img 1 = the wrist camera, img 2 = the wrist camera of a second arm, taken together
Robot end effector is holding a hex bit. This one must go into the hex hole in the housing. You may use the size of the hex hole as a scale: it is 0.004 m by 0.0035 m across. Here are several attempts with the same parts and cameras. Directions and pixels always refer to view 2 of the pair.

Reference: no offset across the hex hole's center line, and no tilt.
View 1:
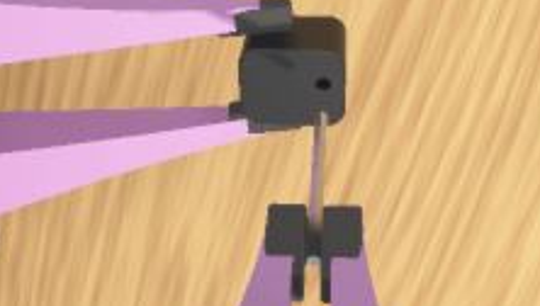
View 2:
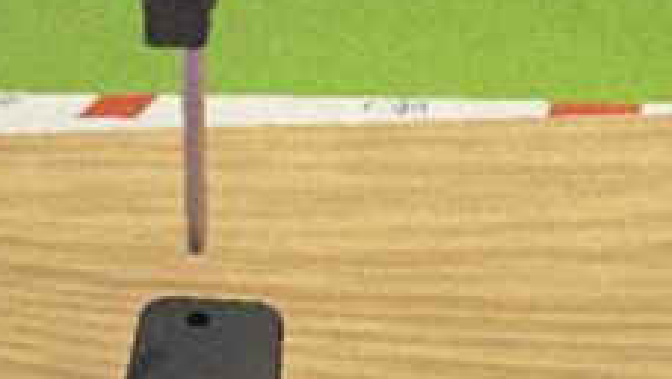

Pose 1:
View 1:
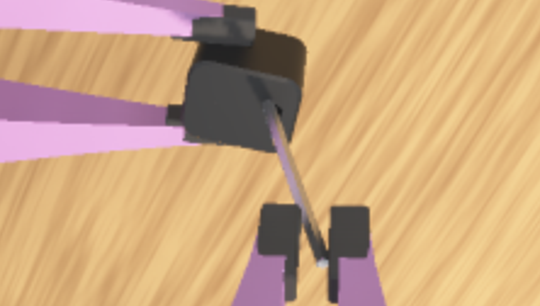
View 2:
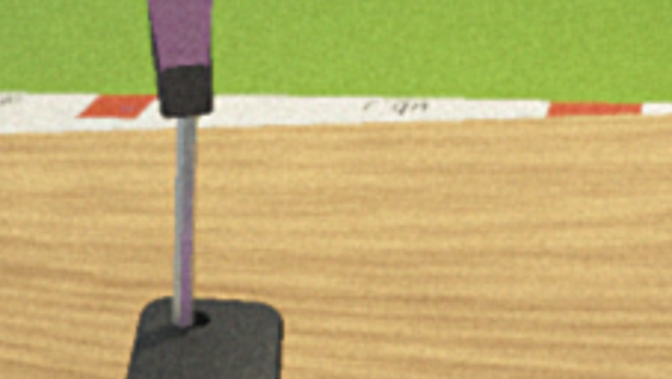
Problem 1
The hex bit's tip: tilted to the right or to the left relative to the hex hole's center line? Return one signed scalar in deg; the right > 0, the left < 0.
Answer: -3

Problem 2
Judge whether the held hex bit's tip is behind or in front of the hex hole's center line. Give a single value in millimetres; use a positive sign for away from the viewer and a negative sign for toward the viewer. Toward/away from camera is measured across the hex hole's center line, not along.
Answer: -1.5

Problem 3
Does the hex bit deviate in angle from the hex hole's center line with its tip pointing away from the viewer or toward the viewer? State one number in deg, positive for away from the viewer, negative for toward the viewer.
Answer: -18
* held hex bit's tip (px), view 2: x=183, y=323
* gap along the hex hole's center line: 0.6 mm

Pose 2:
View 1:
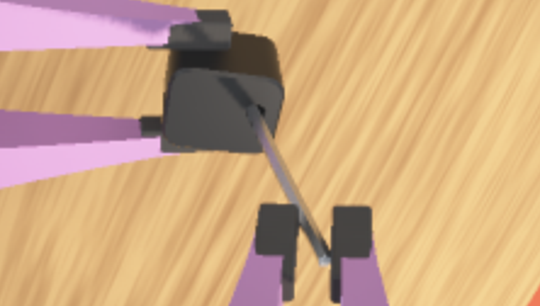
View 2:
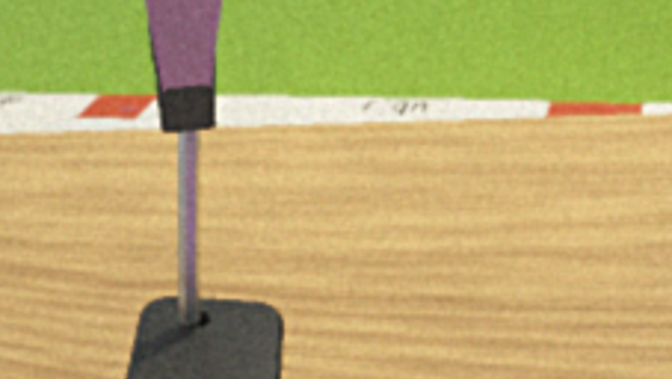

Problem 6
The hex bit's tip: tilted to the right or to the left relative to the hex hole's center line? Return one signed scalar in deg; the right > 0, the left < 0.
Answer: -2

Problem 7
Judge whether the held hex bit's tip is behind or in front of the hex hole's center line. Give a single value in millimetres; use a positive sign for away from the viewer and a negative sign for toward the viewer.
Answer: -1.6

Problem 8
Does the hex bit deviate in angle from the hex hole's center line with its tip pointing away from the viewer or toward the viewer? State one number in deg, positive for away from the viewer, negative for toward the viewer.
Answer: -12
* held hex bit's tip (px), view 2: x=189, y=321
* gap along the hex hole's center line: 1.1 mm

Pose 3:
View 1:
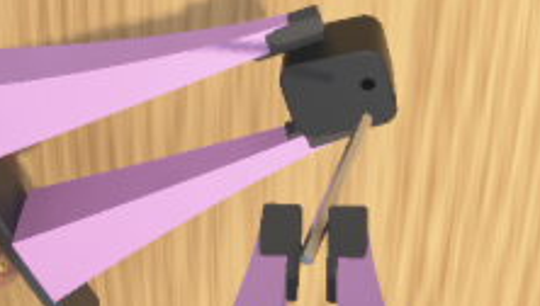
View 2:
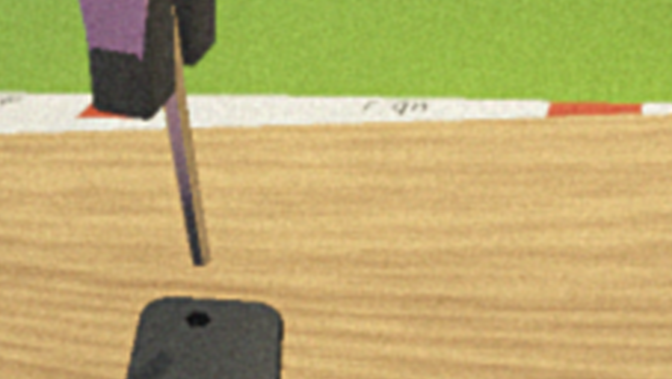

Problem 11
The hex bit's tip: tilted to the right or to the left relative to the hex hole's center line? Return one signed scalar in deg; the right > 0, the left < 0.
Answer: 5

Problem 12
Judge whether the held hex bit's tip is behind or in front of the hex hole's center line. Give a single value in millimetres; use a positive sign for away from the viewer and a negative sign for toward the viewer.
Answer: -1.0

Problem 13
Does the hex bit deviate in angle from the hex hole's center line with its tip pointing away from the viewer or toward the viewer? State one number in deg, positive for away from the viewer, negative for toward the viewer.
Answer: 14
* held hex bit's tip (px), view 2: x=200, y=259
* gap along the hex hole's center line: 13.1 mm

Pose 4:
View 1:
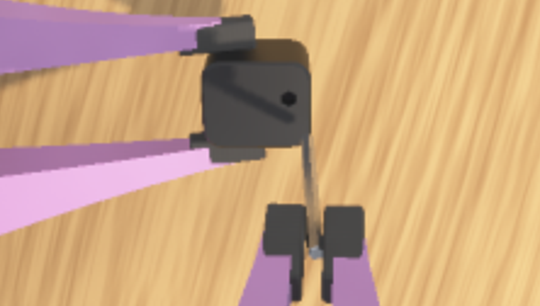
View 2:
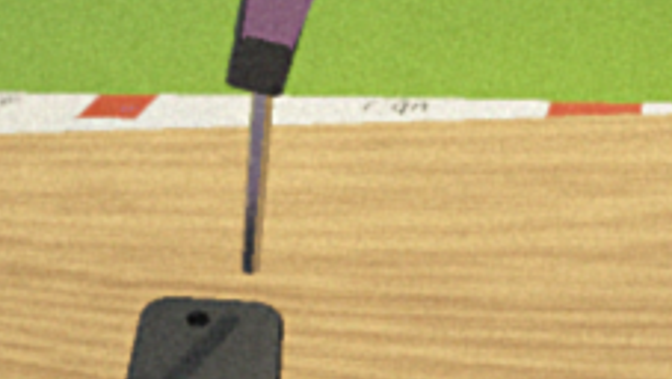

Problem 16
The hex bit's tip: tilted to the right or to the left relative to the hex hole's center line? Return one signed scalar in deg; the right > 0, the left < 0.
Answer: -2

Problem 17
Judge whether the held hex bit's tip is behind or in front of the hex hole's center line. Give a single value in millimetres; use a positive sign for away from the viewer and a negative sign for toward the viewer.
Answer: 3.5

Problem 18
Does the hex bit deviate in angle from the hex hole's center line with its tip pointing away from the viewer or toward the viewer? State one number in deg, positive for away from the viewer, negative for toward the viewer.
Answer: 0
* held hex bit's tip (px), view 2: x=249, y=269
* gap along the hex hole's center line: 7.1 mm
